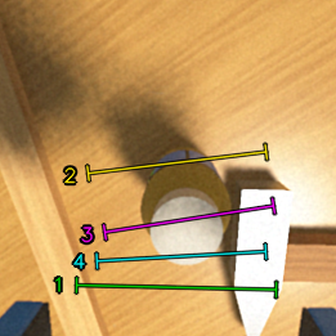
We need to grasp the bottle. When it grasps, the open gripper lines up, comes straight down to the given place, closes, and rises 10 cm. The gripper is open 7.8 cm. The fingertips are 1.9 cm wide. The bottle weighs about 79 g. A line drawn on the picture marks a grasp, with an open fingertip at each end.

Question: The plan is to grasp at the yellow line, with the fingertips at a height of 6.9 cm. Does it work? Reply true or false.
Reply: false
